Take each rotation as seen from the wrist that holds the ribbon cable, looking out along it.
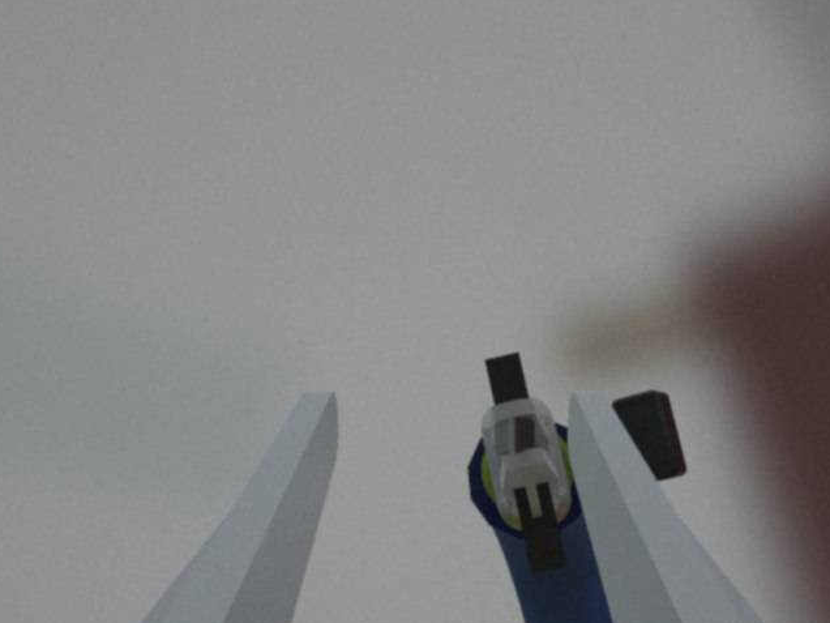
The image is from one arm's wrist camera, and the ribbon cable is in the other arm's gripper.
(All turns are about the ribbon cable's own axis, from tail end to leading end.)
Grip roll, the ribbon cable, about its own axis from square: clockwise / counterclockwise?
Counterclockwise
